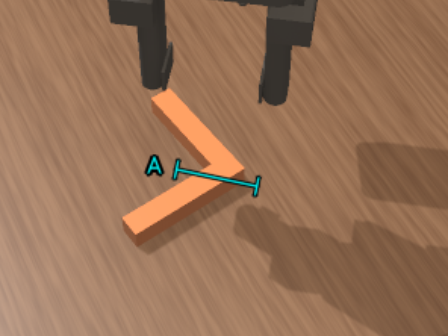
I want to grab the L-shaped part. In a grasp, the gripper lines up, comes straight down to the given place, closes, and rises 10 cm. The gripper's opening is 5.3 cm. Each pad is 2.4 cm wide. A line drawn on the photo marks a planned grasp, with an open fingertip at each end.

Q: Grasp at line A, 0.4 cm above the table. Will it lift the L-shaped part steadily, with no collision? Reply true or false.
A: true
